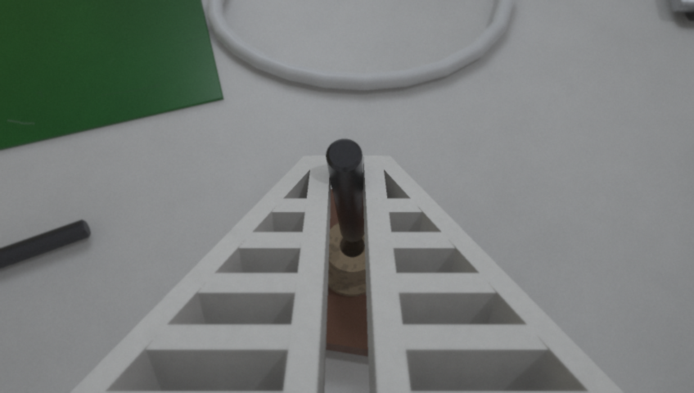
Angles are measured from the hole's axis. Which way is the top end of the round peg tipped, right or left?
It's tipped left.

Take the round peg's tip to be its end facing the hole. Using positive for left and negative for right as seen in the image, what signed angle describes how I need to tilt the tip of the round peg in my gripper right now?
2°

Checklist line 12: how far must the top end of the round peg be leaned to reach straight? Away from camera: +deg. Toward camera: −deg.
6°

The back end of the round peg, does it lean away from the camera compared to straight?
No

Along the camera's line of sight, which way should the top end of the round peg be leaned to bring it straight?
Away from the camera
